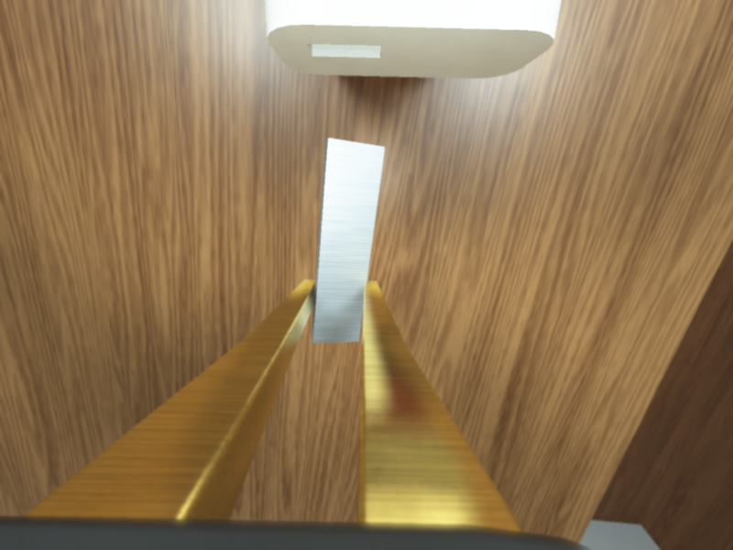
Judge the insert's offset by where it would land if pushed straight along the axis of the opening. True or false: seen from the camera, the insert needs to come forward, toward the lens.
True
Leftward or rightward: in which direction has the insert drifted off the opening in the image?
Rightward
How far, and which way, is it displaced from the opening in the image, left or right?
3 mm right
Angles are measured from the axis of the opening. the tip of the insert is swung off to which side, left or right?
right
